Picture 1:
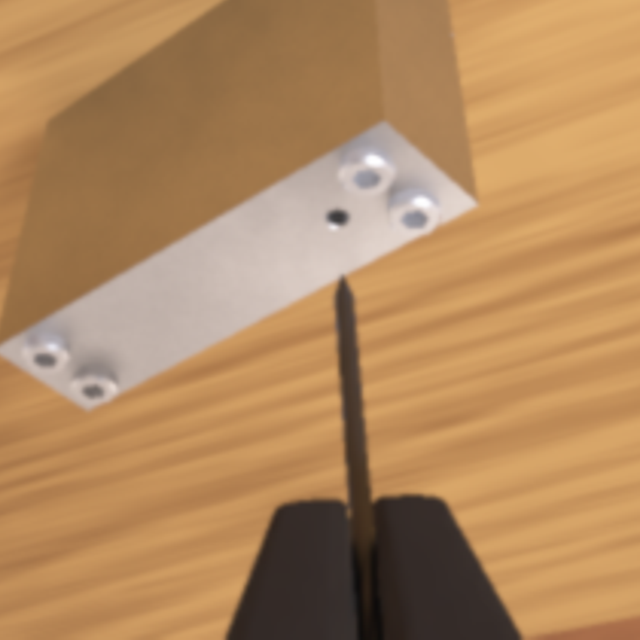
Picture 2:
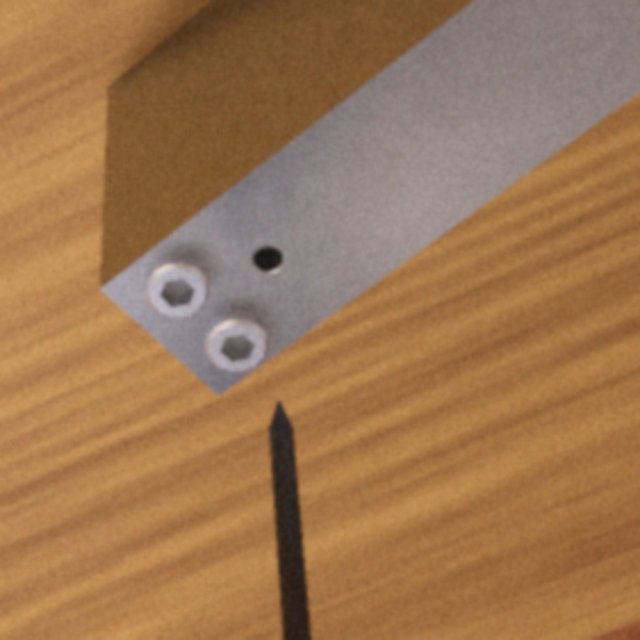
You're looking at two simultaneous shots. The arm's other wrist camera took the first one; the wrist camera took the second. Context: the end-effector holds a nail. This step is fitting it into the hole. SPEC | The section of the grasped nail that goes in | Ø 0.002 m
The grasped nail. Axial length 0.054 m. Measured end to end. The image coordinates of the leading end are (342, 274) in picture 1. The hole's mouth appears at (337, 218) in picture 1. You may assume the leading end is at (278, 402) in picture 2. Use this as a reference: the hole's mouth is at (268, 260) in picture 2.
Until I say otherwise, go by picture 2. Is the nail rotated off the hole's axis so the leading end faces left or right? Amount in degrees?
2 deg right
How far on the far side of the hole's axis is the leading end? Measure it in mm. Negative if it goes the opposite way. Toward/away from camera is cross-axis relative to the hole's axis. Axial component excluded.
6
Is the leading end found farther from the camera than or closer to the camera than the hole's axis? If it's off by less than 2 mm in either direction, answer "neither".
Farther
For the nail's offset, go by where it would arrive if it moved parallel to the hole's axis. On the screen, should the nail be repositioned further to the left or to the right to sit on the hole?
It should be repositioned further to the right.
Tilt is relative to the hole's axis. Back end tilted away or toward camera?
away
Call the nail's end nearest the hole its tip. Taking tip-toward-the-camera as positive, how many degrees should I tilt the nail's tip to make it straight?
-5 degrees
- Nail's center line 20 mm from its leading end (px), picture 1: (356, 455)
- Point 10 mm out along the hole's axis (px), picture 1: (339, 295)
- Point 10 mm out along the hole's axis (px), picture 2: (278, 330)
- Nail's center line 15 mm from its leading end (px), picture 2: (290, 553)
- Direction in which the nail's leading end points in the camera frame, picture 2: [0.02, -0.50, 0.86]
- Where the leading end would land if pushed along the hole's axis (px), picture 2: (266, 314)
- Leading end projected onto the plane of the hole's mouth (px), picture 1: (339, 181)
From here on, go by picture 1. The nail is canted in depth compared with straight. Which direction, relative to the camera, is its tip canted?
Away from the camera
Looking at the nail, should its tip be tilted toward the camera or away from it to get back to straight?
toward
